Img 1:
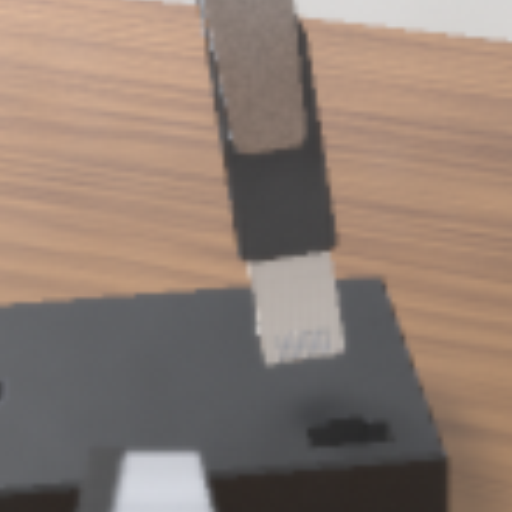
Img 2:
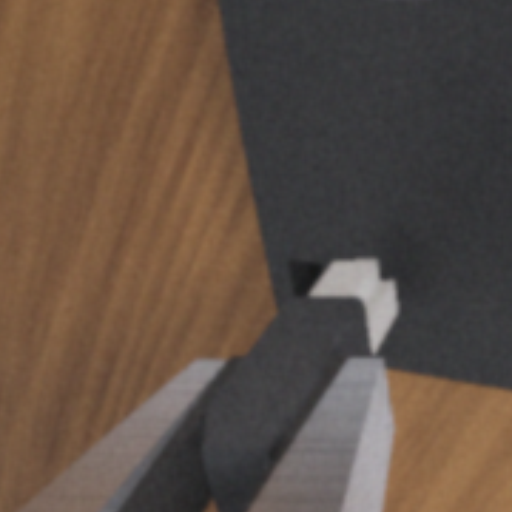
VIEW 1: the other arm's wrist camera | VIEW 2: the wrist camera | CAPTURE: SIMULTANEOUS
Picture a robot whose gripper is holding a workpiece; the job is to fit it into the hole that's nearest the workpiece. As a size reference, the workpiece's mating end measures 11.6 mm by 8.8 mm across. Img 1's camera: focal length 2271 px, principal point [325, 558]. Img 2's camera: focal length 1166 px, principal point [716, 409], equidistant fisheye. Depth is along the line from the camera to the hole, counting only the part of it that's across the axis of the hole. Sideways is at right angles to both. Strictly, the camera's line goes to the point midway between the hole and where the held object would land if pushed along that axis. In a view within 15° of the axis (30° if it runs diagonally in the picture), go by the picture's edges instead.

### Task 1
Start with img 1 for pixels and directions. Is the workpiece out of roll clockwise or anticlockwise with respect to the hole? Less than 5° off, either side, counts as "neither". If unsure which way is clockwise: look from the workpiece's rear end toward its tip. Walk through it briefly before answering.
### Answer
Across its tip, its midline runs from [264, 363] to [343, 350]
Matched to the hole, that would run from [264, 363] to [343, 350]
So it's rolled about 0°
Answer: neither
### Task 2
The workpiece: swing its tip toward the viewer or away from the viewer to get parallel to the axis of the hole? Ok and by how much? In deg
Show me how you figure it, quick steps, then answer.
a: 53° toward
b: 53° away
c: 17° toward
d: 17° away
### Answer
If it were straight, the workpiece would be seen about 67° from end-on
It's seen about 84° from end-on
Its rear end leans 84 - 67 = 17° away from the viewer, so its tip points toward the viewer
Answer: d
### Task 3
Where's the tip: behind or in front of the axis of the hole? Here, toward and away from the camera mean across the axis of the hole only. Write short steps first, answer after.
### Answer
Img 1: tip at [304, 357], hole at [350, 434]
Img 2: tip at [360, 296], hole at [310, 293]
Let g be the gap along the axis, d the offset away from img 1's camera, and s the offset to the right in img 1
s ≈ -6.1 mm
In img 1 it looks 11.5 mm out along the axis: 0.91 g + 0.42 d = 11.5
In img 2 it looks -5.6 mm out along the axis: 0.73 g - 0.5 d + 0.46 s = -5.6
Solving: g = 6.0 mm, d = 14.4 mm
Answer: Behind
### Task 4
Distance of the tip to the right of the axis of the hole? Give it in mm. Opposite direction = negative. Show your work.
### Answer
Tip at [304, 357], hole at [350, 434]
Gap along the axis ≈ 6.0 mm
Pushed straight in, it lands at [305, 395]
Its miss has a component of 42.4 px to the left
Scale that way ≈ 6.94 px/mm
Offset = 42.4 / 6.94 = 6.1 mm
Answer: -6.1
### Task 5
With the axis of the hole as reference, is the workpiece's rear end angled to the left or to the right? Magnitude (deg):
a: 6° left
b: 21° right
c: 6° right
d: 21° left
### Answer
a
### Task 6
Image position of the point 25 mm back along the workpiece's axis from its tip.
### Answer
[277, 185]
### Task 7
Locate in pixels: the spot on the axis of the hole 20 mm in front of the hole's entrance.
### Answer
[345, 302]
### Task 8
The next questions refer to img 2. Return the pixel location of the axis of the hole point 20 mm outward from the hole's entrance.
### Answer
[236, 357]
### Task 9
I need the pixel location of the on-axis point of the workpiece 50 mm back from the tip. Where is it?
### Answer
[246, 479]
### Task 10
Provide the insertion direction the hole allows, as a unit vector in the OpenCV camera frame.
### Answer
[0.30, -0.54, 0.79]
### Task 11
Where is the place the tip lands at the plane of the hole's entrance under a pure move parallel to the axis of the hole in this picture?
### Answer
[381, 277]
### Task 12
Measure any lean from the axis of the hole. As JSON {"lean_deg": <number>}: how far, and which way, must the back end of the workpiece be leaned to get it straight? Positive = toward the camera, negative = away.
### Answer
{"lean_deg": -17}
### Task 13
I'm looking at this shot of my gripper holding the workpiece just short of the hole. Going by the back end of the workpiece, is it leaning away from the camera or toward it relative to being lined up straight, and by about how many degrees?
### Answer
Toward the camera, 17°
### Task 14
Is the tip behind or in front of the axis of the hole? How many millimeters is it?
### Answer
In front, 14.5 mm
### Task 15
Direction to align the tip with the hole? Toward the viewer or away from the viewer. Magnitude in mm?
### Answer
Away, 14.5 mm
